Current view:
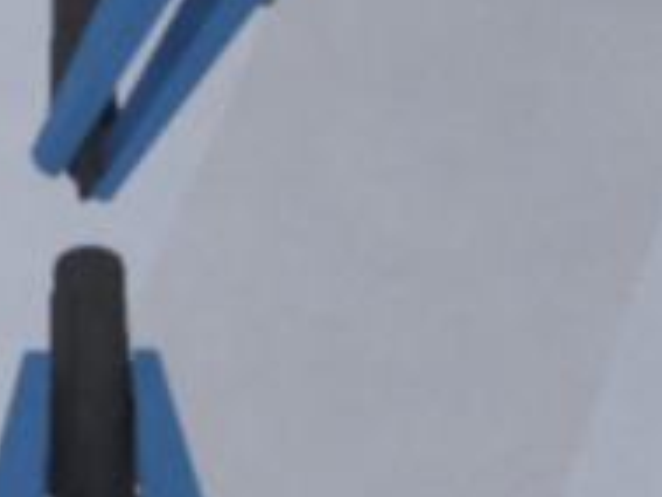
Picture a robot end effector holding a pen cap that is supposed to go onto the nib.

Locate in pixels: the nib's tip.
(84, 197)
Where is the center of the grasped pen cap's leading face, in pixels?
(89, 267)
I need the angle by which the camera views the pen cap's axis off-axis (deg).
50 deg
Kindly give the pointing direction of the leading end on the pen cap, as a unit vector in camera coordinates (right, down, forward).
[-0.03, -0.79, 0.61]
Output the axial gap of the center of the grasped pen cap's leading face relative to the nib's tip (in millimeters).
19.1 mm
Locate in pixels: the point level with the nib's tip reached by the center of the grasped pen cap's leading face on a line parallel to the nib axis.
(88, 196)
